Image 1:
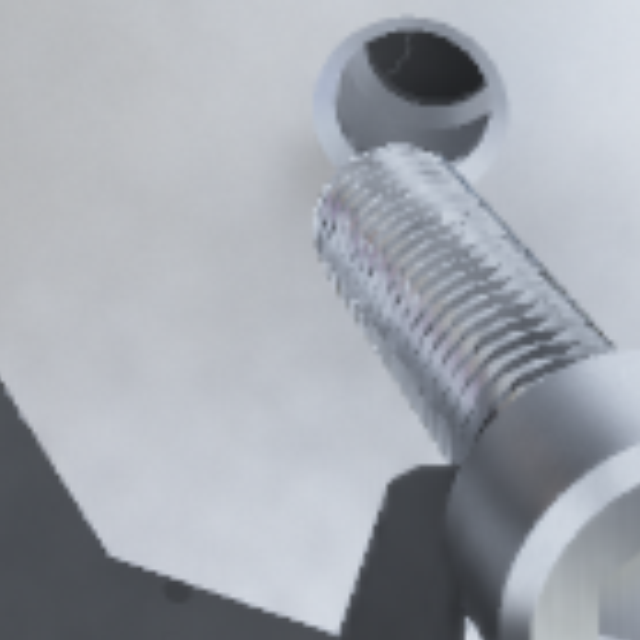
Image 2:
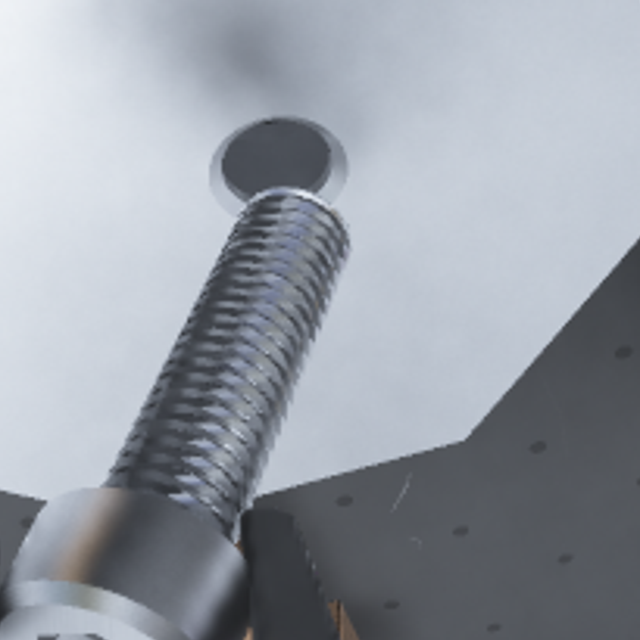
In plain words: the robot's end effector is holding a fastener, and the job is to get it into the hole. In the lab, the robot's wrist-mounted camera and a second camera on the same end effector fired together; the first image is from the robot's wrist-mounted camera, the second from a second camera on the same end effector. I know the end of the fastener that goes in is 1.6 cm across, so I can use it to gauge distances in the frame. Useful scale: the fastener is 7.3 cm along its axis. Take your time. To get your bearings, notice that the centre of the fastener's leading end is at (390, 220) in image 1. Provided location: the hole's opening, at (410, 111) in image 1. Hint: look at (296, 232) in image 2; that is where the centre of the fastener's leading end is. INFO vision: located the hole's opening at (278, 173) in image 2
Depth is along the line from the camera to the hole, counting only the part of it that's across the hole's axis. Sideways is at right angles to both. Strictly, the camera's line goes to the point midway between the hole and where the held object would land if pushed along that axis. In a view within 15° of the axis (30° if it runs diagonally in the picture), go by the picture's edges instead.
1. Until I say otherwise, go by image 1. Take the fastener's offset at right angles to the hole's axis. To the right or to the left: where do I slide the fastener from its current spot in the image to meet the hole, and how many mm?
To the left, 1.5 mm
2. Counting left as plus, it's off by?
-1.5 mm
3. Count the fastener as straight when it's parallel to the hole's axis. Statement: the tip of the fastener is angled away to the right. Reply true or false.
false
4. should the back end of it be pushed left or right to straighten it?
left
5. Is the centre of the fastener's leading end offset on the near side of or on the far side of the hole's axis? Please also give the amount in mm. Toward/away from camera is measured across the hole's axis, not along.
Far side, 4.0 mm
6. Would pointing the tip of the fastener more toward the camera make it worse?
No
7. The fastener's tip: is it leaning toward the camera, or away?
away
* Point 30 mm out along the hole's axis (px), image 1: (372, 222)
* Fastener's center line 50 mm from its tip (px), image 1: (568, 454)
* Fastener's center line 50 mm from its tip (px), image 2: (173, 505)
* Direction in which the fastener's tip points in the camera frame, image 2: [0.34, -0.74, 0.58]
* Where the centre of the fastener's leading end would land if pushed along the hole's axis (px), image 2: (280, 149)
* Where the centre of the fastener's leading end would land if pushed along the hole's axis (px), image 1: (412, 149)
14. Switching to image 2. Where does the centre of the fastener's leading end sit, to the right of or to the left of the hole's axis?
Right
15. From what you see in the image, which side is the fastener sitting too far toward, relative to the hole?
The right
